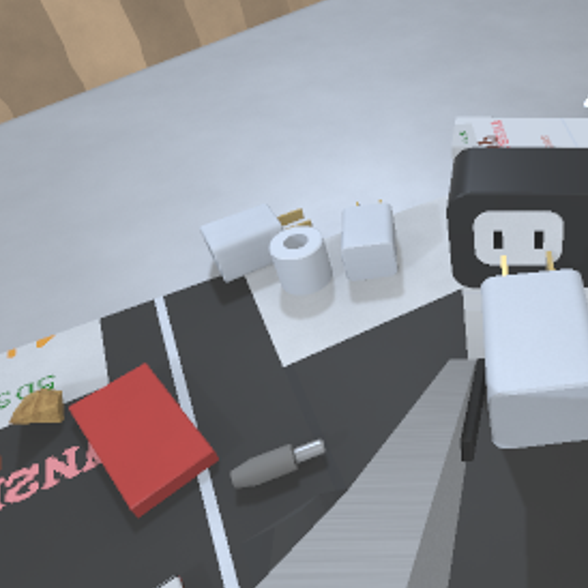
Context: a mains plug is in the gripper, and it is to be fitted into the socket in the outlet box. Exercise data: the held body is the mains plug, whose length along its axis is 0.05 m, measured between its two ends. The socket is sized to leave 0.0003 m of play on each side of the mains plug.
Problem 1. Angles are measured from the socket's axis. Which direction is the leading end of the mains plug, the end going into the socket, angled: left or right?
left

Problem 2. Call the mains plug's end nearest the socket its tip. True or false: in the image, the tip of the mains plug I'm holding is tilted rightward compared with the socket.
False

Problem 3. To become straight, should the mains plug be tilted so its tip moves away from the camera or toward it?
It should be tilted so its tip moves away from the camera.

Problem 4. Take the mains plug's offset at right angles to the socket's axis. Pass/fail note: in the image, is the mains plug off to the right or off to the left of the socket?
Off to the right

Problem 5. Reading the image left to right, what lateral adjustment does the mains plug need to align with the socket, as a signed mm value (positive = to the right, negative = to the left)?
-2.1 mm

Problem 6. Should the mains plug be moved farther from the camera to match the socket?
Yes

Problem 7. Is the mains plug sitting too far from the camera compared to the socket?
No

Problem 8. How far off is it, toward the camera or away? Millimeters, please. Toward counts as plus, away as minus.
+5.7 mm
